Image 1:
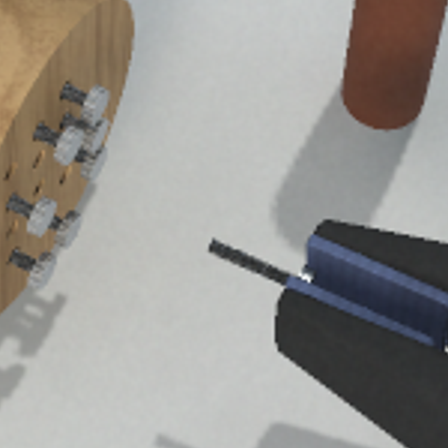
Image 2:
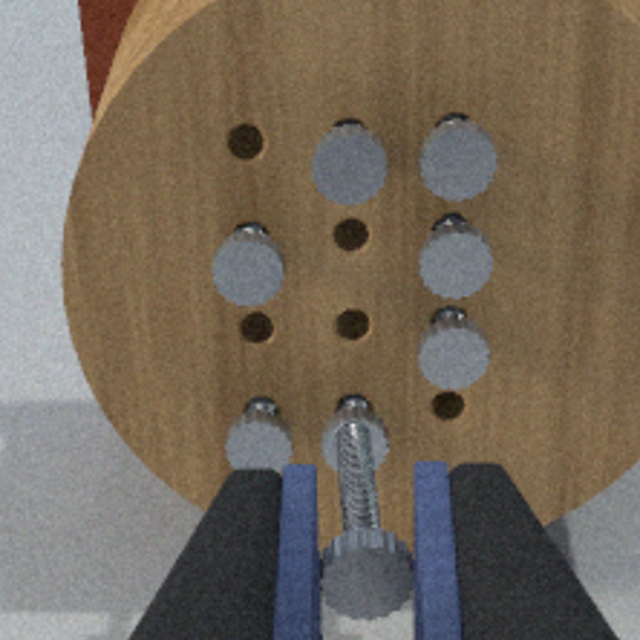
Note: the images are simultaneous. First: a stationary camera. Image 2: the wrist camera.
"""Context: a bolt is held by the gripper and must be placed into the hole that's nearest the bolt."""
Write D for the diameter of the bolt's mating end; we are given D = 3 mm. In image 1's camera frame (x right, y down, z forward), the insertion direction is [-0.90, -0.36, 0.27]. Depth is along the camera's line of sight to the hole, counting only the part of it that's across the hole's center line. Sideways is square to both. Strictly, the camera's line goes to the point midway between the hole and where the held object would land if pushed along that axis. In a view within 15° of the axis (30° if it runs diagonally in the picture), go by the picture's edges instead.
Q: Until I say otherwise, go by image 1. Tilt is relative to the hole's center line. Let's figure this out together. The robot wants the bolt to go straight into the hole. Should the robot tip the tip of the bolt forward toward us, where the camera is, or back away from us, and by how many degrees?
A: Back away from us, 3 degrees.
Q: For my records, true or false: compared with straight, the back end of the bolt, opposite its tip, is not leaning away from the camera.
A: False
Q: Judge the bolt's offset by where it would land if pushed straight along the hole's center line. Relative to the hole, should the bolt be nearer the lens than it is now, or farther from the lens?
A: Nearer
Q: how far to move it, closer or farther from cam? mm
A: closer, 1 mm
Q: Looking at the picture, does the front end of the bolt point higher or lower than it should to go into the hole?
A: lower
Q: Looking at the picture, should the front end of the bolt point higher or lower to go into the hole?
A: higher
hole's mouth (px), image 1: (38, 160)
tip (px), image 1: (209, 245)
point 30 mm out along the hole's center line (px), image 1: (176, 226)
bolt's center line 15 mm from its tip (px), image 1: (282, 277)
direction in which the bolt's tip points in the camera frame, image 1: [-0.91, -0.35, 0.20]
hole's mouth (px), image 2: (351, 236)
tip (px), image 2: (352, 434)
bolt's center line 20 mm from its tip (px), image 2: (367, 581)
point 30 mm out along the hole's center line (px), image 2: (351, 382)
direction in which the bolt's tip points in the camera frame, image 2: [0.02, -0.64, 0.77]
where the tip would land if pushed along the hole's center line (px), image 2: (351, 244)
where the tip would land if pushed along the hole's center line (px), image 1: (38, 162)
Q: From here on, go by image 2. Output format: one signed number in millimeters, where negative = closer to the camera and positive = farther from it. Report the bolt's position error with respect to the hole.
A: 1
